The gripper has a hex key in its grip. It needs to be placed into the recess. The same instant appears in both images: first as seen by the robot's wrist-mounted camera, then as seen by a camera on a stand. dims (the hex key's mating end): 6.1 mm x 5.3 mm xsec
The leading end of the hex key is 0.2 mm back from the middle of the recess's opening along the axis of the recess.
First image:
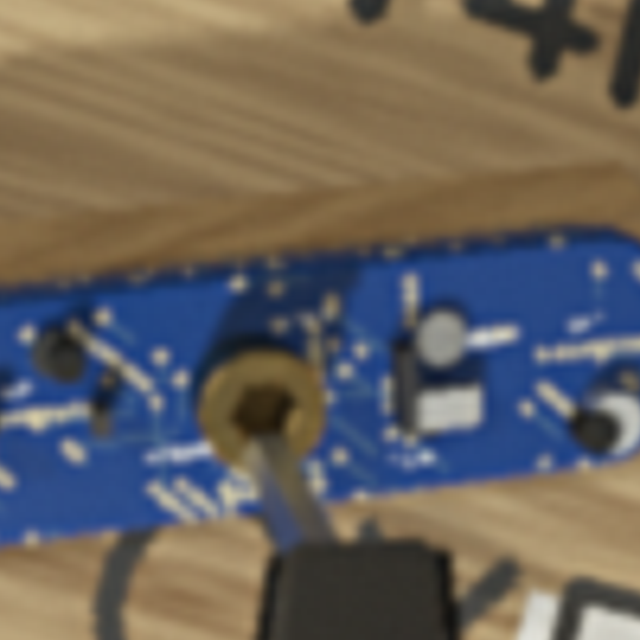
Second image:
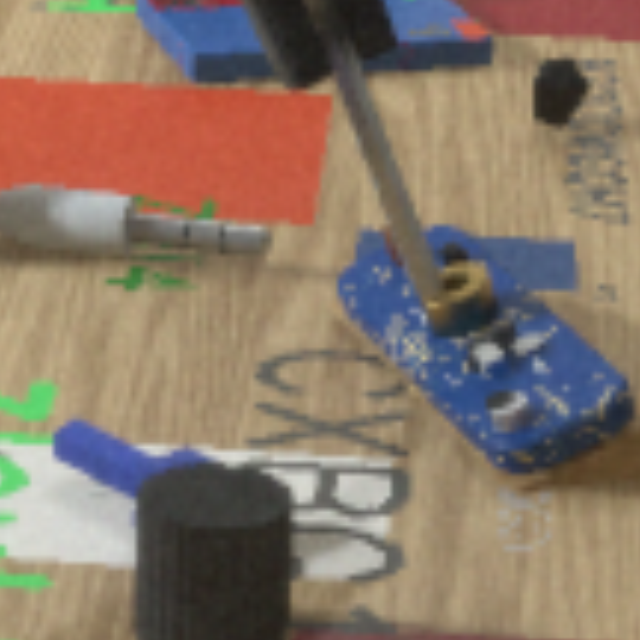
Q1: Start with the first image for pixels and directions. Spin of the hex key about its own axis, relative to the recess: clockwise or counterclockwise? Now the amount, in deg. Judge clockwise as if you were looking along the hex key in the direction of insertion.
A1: Unclear from this view: probably between 8.0° clockwise and 20.0° counterclockwise. A closer look or another angle would help.
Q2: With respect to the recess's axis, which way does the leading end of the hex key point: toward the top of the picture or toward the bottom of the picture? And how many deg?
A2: 1.2° up
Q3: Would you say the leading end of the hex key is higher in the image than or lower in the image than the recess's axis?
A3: lower
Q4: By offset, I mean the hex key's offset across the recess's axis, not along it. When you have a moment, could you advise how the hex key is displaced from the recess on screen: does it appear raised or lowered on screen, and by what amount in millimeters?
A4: Lowered, 4.8 mm
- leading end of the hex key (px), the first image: [267, 456]
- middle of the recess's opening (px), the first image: [264, 414]
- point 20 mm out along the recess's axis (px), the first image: [304, 472]
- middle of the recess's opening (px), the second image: [452, 282]
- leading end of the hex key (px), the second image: [430, 292]
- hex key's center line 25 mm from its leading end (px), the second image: [387, 180]
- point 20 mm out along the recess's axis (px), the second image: [422, 193]
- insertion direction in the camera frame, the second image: [0.33, 0.79, 0.52]
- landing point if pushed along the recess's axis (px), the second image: [430, 293]
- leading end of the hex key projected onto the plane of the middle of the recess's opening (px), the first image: [267, 456]
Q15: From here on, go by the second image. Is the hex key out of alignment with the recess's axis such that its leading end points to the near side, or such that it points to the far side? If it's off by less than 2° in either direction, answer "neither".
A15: neither
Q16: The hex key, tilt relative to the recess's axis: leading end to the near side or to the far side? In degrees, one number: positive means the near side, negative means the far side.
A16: 1.4
